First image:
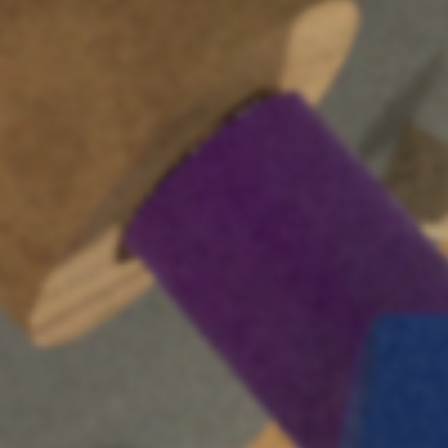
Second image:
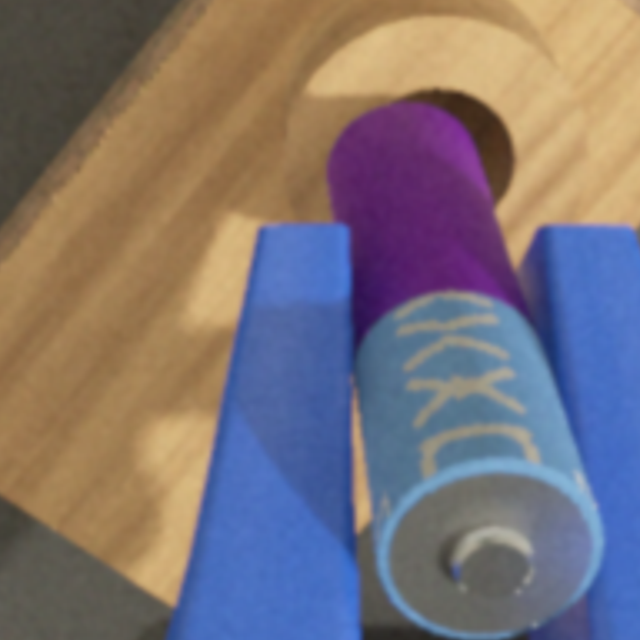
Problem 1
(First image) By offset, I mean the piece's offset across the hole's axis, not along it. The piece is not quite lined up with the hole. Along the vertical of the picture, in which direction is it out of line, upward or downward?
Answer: Upward
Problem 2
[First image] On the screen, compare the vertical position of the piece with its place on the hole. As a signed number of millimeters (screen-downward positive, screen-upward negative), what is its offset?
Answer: -0.9 mm
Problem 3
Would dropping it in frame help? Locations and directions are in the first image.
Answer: Yes
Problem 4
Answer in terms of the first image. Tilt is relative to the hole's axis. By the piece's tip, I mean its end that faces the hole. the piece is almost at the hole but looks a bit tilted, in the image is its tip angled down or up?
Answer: its tip is angled up.
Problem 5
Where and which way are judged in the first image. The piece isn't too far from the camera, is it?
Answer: No, it isn't.
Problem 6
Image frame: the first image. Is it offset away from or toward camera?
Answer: Toward
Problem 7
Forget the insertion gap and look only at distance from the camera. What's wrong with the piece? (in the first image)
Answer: Too close to the camera.
